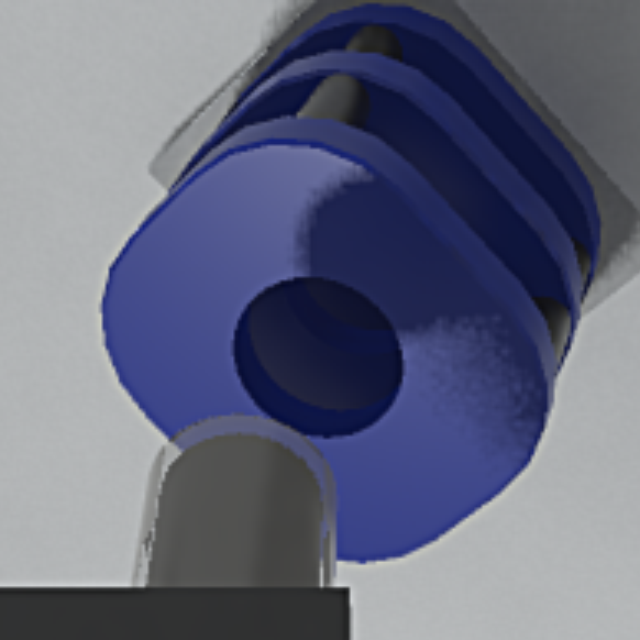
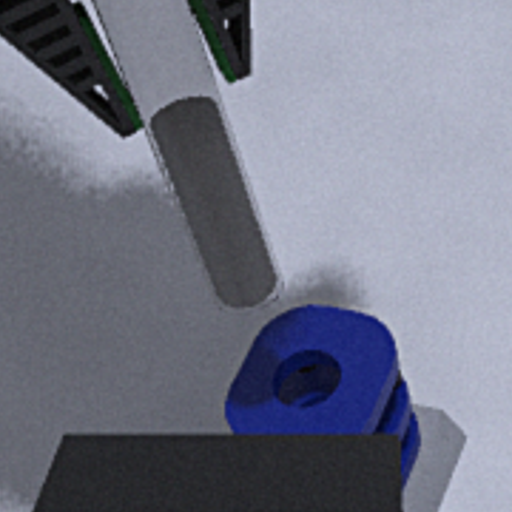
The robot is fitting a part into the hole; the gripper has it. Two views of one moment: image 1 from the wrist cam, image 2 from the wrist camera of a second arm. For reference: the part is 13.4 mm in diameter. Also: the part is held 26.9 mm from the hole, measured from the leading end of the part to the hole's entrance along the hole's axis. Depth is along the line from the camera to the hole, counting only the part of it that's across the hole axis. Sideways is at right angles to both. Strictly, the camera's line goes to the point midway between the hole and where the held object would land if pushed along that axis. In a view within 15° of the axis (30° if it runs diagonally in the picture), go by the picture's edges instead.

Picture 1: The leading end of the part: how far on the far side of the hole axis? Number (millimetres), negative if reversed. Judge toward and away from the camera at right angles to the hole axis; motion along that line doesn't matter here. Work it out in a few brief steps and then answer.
Picture 1: leading end at (242, 489), hole at (317, 359)
Picture 2: leading end at (249, 294), hole at (306, 378)
Let g be the gap along the axis, d the offset away from picture 1's camera, and s the offset to the right in picture 1
s ≈ -0.4 mm
In picture 1 it looks 10.4 mm out along the axis: 0.51 g + 0.86 d = 10.4
In picture 2 it looks 17.9 mm out along the axis: 0.64 g - 0.29 d + 0.72 s = 17.9
Solving: g = 26.7 mm, d = -3.8 mm
Final answer: -3.8
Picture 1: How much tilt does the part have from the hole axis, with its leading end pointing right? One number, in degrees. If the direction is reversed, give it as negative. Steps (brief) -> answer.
Leading end at (242, 489)
10 mm back along its center line: (234, 574)
If it were straight, that would be at (201, 565)
The difference has a component of 33.5 px right
At about 15.08 px/mm, that's 33.5 / 15.08 = 2.2 mm
Its back end leans asin(2.2 / 10) = 13° that way, so its leading end points left
Final answer: -13
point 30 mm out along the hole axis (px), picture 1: (214, 552)
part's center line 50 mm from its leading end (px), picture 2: (149, 25)
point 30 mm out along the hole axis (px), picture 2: (265, 279)
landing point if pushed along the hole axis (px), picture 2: (287, 381)
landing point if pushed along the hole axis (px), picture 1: (332, 321)
